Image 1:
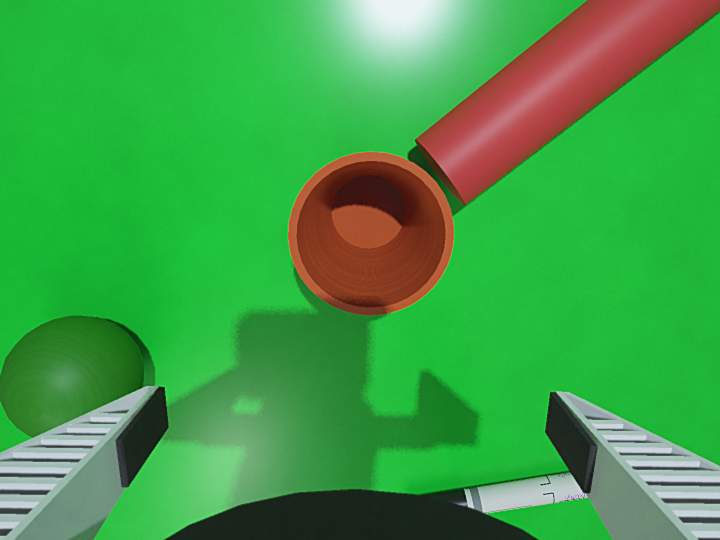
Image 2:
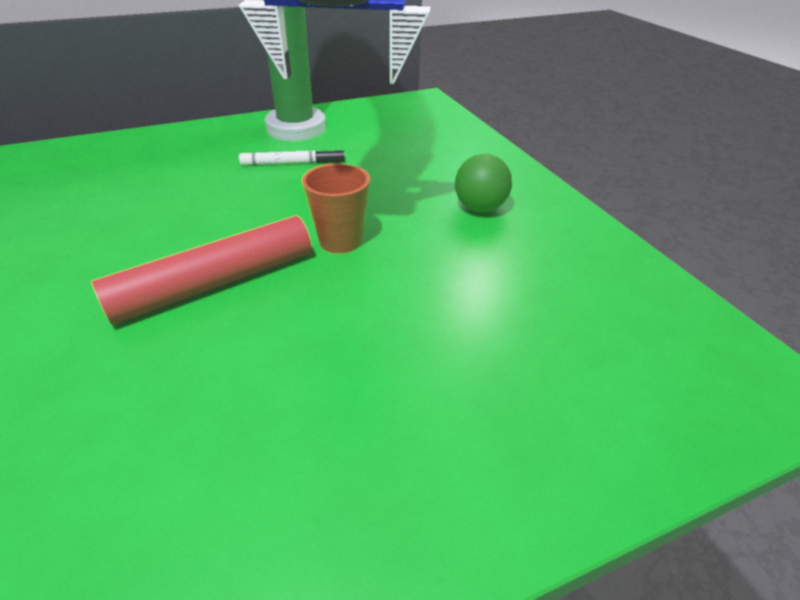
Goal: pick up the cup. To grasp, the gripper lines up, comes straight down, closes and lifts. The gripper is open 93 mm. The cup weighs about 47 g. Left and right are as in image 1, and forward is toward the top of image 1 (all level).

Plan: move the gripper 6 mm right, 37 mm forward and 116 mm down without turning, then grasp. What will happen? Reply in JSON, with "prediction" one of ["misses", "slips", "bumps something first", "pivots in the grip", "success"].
{"prediction": "success"}

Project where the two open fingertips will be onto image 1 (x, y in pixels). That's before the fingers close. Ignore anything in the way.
(269, 199) and (473, 202)

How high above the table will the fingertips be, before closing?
48 mm
